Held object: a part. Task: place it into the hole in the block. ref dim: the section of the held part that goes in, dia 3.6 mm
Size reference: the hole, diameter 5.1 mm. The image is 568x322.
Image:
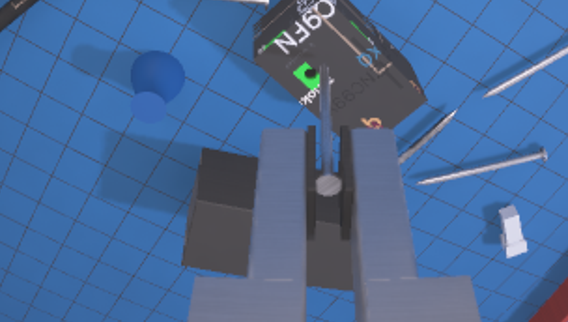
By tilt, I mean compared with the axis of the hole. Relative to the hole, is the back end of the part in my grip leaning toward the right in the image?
No

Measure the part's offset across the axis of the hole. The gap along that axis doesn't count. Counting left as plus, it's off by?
-5.5 mm

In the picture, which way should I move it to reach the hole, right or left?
left

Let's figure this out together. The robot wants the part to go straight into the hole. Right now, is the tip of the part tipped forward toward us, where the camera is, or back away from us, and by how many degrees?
Forward toward us, 3.5 degrees.

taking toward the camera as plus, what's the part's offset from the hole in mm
+5.7 mm

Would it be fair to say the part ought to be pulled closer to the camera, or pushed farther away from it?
pushed

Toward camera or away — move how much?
5.7 mm away from the camera.
